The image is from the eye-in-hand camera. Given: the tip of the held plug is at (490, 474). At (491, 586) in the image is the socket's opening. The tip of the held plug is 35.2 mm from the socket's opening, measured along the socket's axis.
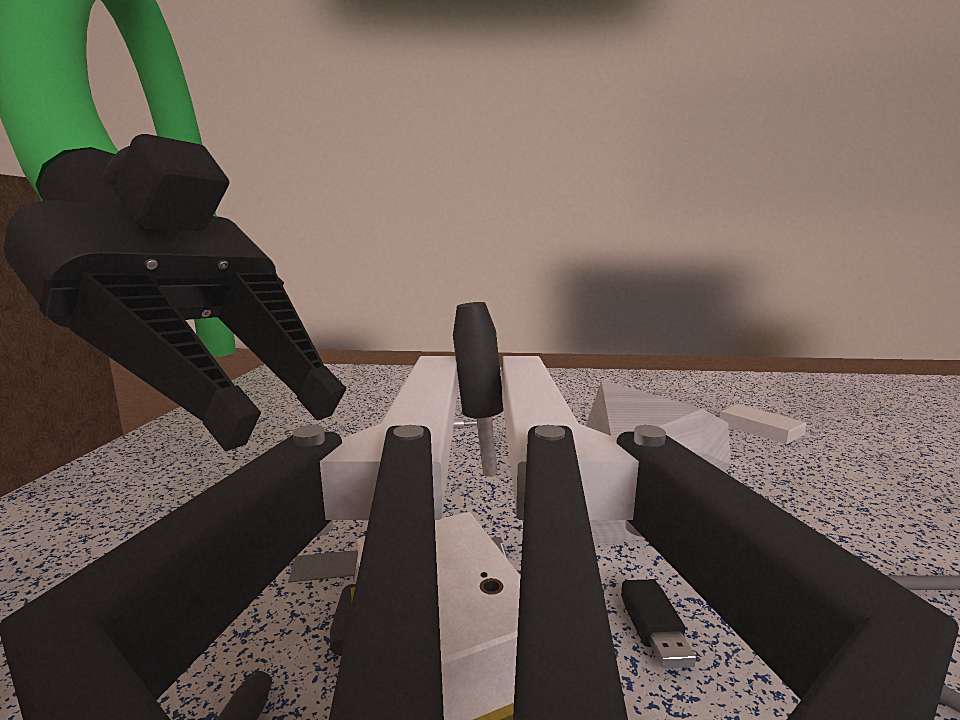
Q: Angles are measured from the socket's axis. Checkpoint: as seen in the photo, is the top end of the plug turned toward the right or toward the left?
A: left
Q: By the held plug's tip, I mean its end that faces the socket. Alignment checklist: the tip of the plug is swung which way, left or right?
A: right
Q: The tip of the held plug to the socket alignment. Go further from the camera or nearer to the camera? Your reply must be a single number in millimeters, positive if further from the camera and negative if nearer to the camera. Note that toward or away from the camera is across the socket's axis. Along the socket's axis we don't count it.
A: 1
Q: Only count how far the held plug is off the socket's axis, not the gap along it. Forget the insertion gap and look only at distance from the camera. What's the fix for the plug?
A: Move it away from the camera.
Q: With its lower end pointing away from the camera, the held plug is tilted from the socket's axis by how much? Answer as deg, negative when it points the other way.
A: 0
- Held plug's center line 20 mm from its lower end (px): (482, 403)
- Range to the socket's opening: 15.5 cm
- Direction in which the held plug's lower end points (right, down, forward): [0.11, 0.96, 0.24]
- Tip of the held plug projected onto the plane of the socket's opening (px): (489, 589)
